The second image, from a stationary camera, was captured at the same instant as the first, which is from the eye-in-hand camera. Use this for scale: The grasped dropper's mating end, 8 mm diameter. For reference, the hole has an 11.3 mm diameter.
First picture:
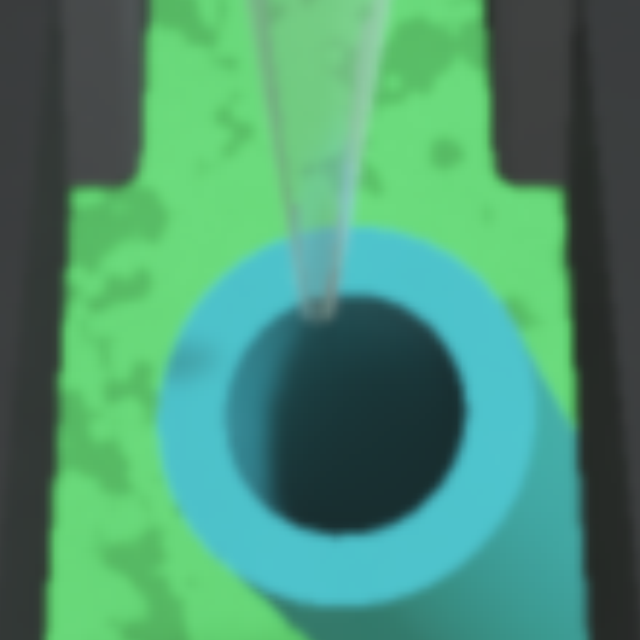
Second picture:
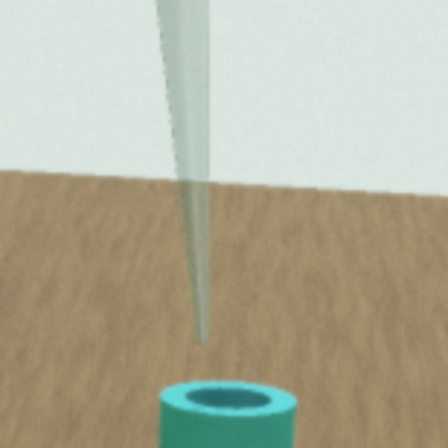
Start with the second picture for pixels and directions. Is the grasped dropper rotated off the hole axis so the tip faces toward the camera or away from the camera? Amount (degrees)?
Toward, 10°
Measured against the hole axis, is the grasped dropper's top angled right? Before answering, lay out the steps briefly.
Tip at (203, 343)
30 mm back along its center line: (189, 108)
If it were straight, that would be at (215, 111)
The difference has a component of 26.5 px left
At about 7.9 px/mm, that's 26.5 / 7.9 = 3.4 mm
Its top leans asin(3.4 / 30) = 7° that way, so its tip points right
So: No
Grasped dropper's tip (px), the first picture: (317, 304)
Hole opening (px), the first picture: (345, 413)
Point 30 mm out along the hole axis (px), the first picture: (235, 275)
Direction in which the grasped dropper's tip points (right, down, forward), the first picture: [0.00, 0.48, 0.88]
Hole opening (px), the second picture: (228, 398)
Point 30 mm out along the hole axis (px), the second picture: (240, 167)
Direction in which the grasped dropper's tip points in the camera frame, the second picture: [0.06, 1.00, 0.05]
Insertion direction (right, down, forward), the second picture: [-0.07, 0.97, 0.21]
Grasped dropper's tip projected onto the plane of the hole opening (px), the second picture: (200, 395)
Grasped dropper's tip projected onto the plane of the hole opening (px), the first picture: (340, 335)
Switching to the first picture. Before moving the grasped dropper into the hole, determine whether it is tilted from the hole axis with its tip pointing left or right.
Left
